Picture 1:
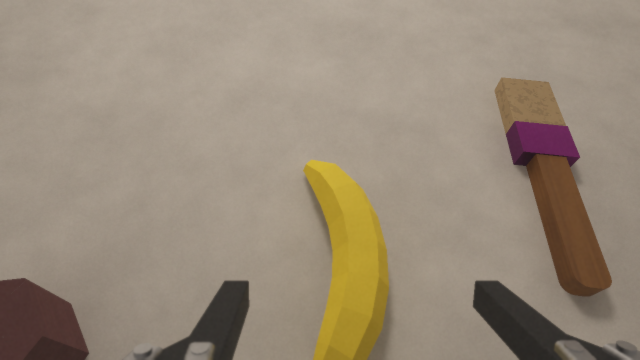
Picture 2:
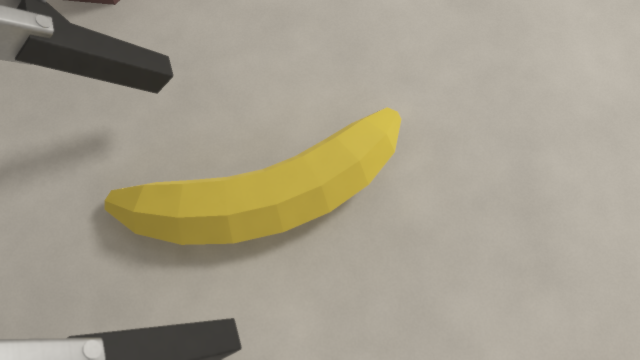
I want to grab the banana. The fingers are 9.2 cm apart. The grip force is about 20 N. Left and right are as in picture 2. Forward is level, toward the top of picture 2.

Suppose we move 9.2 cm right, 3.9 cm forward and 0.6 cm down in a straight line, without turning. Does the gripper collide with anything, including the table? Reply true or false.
false
